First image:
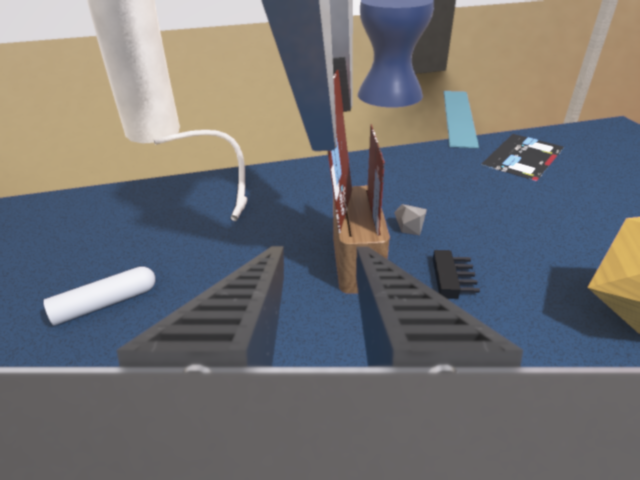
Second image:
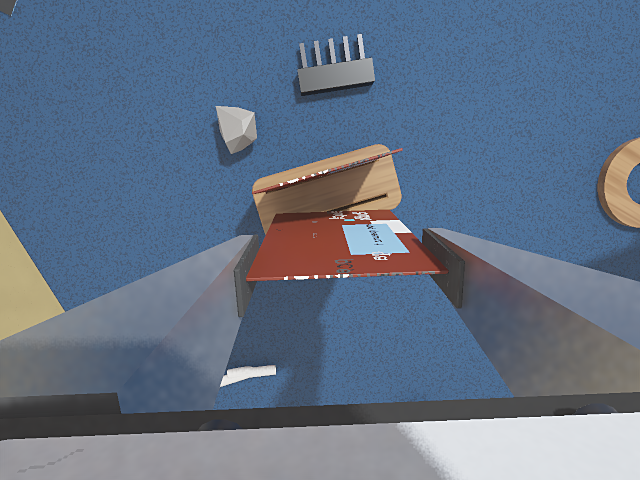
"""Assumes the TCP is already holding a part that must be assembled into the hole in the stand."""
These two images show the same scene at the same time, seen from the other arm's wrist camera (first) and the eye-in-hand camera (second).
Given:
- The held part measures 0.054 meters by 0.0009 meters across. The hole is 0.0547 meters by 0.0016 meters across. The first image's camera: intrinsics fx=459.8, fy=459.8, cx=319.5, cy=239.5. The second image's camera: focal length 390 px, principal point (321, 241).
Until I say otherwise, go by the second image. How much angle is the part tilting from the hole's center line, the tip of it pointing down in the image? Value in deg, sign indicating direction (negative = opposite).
-7

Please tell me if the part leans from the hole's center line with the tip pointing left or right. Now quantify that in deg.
Right, 1 degree

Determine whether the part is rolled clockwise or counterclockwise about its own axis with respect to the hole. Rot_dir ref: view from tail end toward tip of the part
Clockwise

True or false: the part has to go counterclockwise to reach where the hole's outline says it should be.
True.
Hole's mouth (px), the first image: (346, 212)
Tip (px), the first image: (346, 210)
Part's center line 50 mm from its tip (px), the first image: (337, 141)
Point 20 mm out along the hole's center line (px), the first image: (346, 187)
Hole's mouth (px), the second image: (332, 211)
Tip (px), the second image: (332, 212)
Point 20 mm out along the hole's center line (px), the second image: (335, 214)
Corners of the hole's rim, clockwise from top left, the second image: (278, 225), (384, 194), (385, 197), (279, 228)
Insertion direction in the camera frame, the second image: [-0.04, -0.15, 0.99]
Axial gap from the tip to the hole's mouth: 1.8 mm
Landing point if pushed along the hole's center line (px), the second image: (332, 212)
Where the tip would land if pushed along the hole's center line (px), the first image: (346, 212)

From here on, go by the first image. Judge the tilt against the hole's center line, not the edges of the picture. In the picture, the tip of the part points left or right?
right
